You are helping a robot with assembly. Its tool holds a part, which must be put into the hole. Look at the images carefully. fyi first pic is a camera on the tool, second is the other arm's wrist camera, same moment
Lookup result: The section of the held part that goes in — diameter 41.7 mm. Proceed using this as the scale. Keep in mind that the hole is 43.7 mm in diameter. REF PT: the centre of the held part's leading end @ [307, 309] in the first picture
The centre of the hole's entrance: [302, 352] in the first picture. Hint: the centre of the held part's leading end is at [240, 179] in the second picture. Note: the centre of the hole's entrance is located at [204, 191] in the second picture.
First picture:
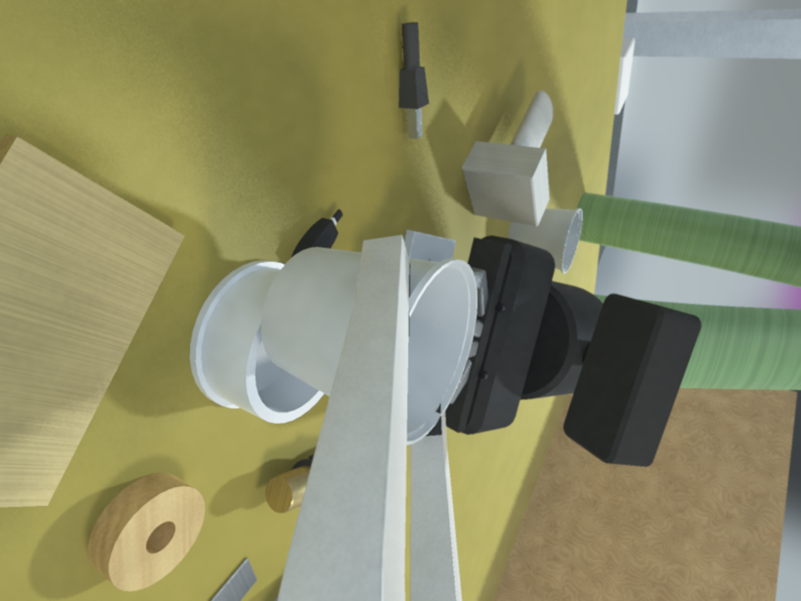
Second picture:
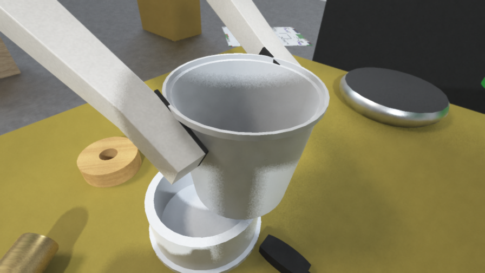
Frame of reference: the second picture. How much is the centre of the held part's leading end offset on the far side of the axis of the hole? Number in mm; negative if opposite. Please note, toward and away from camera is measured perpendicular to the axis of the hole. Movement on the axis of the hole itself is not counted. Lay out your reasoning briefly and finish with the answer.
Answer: The second picture: leading end at [240, 179], hole at [204, 191]
The first picture: leading end at [307, 309], hole at [302, 352]
Let g be the gap along the axis, d the offset away from the second picture's camera, and s the offset to the right in the second picture
s ≈ 16.4 mm
In the second picture it looks 3.5 mm out along the axis: 0.62 g + 0.78 d - 0.09 s = 3.5
In the first picture it looks -3.9 mm out along the axis: 0.81 g - 0.55 d - 0.22 s = -3.9
Solving: g = 2.6 mm, d = 4.3 mm
Answer: 4.3
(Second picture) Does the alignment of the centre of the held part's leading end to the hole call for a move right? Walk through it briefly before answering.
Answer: Leading end at [240, 179], hole at [204, 191]
Gap along the axis ≈ 2.6 mm
Pushed straight in, it lands at [240, 182]
Its miss has a component of 35.8 px right
Scale that way ≈ 2.18 px/mm
Offset = 35.8 / 2.18 = 16.4 mm
Answer: No
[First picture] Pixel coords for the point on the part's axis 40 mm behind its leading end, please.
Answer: [412, 344]
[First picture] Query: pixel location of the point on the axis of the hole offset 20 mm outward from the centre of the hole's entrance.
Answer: [349, 370]
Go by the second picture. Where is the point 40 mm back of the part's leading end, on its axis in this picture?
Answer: [244, 105]
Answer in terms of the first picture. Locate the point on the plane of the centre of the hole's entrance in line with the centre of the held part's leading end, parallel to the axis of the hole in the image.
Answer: [302, 307]
